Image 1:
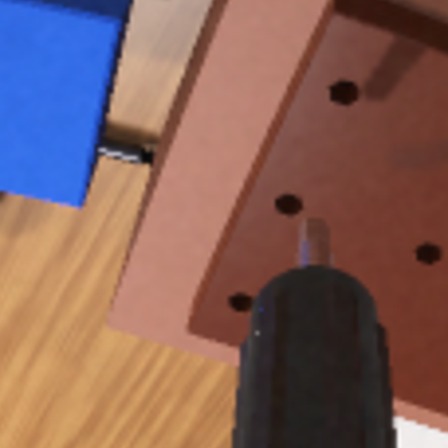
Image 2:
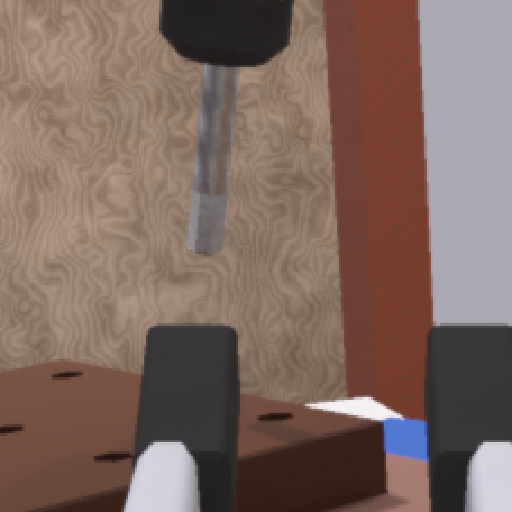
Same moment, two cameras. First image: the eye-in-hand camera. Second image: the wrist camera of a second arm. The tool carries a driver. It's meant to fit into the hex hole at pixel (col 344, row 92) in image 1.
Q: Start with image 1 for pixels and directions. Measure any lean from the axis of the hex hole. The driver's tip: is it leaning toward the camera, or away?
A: away
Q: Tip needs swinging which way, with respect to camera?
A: Toward the camera.
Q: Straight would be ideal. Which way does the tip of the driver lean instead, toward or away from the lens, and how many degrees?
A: Away from the lens, 14°
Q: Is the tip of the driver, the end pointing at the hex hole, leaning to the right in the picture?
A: No
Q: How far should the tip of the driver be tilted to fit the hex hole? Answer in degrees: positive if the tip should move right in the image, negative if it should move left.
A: +3°
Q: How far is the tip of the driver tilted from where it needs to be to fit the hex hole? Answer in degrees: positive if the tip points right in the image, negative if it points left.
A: -3°
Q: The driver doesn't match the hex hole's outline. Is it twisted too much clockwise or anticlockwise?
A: anticlockwise
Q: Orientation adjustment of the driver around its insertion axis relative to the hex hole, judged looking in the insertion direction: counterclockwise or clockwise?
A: clockwise
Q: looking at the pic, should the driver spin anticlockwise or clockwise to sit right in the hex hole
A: clockwise
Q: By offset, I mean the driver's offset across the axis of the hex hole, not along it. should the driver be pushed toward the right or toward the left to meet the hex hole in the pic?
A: toward the right
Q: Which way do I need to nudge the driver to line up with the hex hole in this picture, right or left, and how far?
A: Right, 2.3 mm
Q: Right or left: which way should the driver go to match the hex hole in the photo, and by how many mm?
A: Right, 2.3 mm
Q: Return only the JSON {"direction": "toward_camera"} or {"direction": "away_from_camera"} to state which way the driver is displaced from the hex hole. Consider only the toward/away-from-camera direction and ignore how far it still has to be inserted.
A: {"direction": "away_from_camera"}
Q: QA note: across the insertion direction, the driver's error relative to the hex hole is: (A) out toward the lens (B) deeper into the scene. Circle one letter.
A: B
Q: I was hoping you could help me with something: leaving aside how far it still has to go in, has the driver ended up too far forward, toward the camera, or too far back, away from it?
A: back
